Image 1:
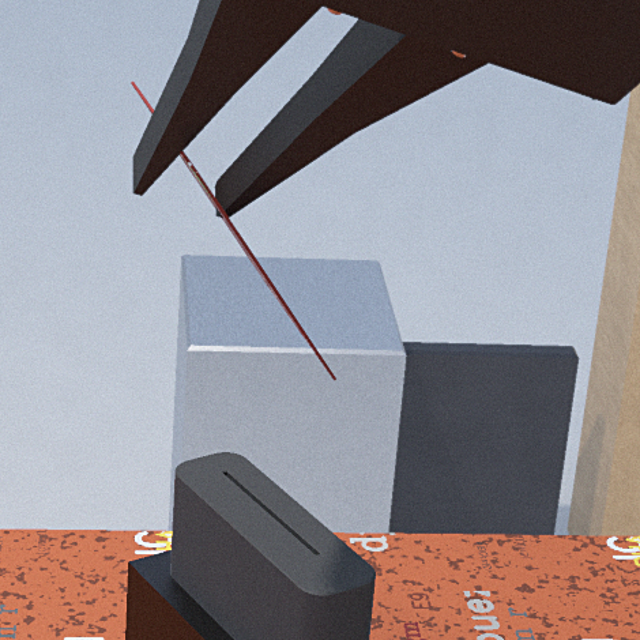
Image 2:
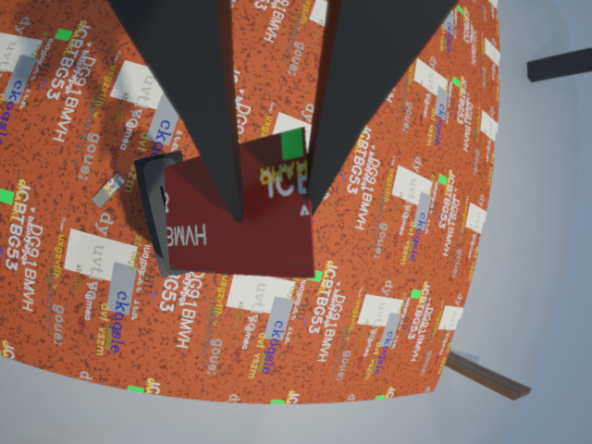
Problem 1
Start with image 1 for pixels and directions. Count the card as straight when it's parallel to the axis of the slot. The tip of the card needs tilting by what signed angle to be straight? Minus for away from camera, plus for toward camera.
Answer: +21°
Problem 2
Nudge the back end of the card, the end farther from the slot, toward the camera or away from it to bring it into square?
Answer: Away from it
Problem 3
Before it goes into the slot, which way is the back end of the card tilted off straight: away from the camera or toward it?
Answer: The back end is tilted 21° toward the camera.
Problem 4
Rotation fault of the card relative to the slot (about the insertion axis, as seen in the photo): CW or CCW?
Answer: CW
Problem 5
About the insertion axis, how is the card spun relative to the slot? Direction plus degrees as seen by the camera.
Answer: CW 12°
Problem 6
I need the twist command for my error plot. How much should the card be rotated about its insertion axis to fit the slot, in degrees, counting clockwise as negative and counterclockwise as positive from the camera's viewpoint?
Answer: 12°
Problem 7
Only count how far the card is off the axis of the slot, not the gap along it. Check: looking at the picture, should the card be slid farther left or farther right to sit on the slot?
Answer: Farther left
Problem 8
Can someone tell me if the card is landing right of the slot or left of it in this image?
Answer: It's landing right of it.
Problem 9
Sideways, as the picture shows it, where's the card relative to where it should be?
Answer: Too far right
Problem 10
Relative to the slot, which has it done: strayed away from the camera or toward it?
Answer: toward
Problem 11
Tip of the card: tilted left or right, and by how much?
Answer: Right by 28°
